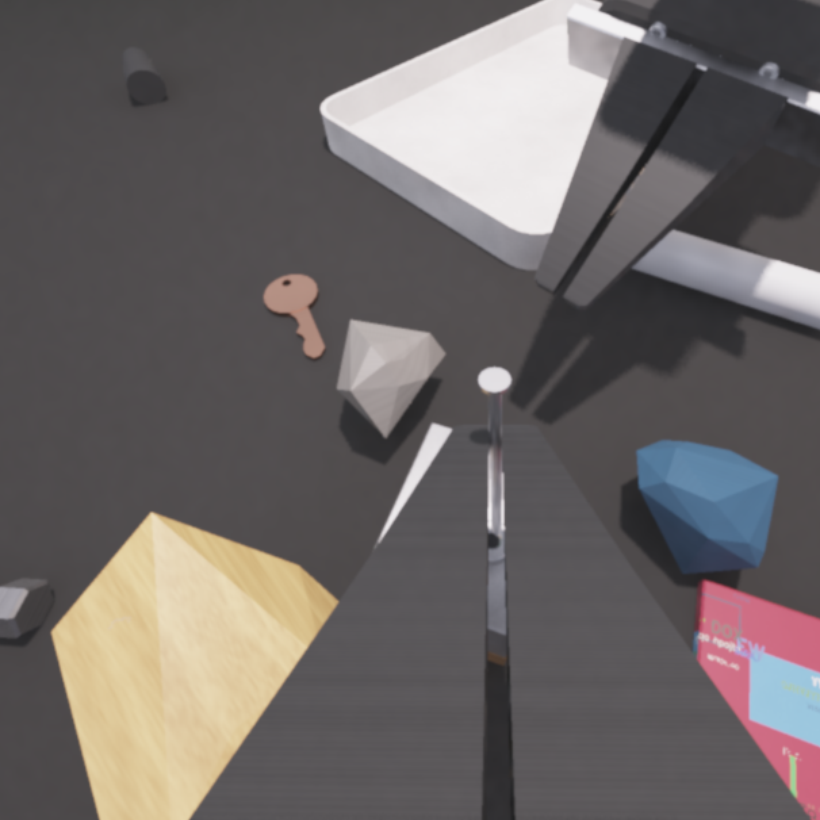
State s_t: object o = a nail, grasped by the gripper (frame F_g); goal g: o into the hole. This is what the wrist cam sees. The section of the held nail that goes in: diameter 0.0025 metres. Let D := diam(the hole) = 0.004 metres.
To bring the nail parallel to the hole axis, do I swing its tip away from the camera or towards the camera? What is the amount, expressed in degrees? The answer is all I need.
3.6° away

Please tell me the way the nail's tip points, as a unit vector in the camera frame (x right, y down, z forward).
[0.03, 0.73, 0.69]

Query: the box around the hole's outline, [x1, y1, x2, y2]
[484, 531, 500, 547]

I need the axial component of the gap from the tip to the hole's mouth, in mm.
1.5

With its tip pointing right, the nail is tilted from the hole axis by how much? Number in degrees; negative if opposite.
4.9

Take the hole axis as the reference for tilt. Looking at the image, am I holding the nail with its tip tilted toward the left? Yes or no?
No

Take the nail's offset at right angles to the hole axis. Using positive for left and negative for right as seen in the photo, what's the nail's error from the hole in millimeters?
-1.0 mm

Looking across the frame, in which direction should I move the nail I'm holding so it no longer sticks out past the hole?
To the left.

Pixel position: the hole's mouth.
(492, 539)

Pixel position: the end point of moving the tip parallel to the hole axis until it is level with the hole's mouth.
(496, 538)

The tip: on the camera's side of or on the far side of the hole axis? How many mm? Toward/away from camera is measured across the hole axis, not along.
0.5 mm to the far side

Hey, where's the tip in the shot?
(496, 535)

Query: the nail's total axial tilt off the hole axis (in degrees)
6.1
